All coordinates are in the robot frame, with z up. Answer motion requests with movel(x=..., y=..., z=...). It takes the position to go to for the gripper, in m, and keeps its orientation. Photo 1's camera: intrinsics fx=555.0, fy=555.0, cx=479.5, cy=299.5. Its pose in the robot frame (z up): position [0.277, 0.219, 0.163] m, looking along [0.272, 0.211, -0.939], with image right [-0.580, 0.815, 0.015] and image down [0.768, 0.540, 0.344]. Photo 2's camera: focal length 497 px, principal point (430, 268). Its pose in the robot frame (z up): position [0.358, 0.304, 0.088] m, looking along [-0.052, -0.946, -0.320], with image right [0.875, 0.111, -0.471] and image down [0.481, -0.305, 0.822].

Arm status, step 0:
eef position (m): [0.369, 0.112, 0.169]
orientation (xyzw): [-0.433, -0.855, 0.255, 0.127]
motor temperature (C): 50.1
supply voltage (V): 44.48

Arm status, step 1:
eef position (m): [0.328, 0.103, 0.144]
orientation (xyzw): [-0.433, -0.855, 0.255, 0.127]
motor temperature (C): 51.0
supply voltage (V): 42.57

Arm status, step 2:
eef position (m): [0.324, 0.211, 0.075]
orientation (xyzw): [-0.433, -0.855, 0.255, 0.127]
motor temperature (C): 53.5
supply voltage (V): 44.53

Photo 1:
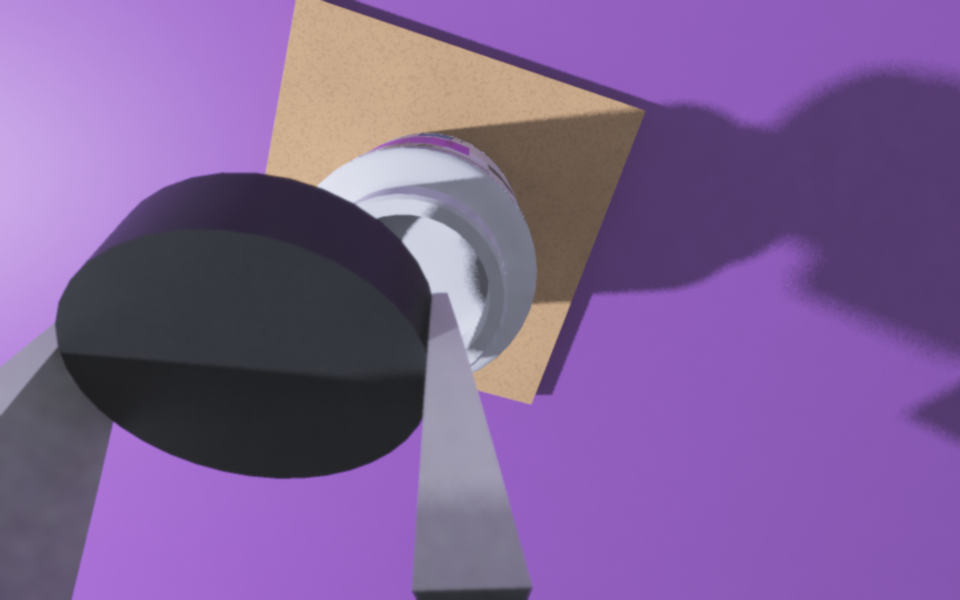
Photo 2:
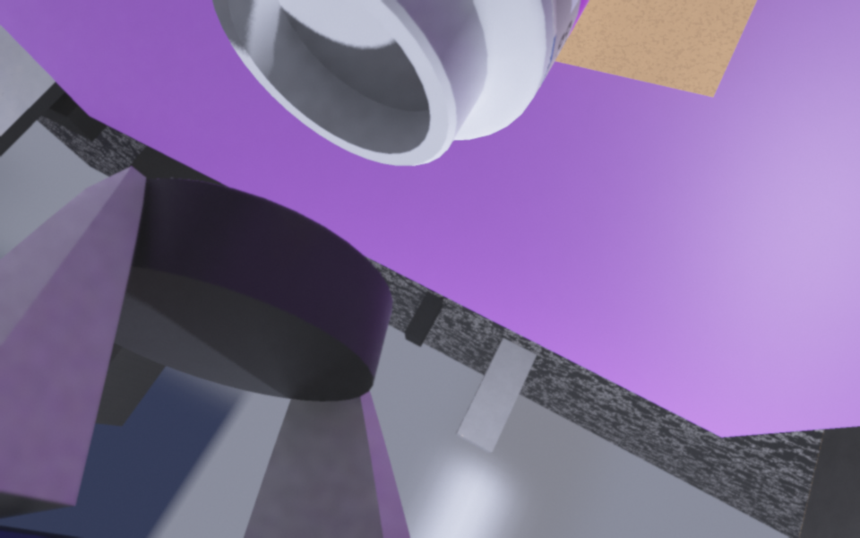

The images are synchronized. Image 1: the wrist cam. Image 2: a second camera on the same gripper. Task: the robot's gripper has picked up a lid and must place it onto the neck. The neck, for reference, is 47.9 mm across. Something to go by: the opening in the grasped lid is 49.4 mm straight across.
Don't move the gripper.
movel(x=0.324, y=0.211, z=0.075)
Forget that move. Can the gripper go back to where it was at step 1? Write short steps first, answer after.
Now at [0.324, 0.211, 0.075]
Move by [0.004, -0.108, 0.069]
x: 0.324 + 0.004 = 0.328
y: 0.211 - 0.108 = 0.103
z: 0.075 + 0.069 = 0.144
Answer: movel(x=0.328, y=0.103, z=0.144)
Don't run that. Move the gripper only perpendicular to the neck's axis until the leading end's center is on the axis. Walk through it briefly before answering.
Now at [0.324, 0.211, 0.075]
Move by [-0.003, 0.020, 0.000]
x: 0.324 - 0.003 = 0.321
y: 0.211 + 0.020 = 0.231
z: 0.075 + 0.000 = 0.075
Answer: movel(x=0.321, y=0.231, z=0.075)
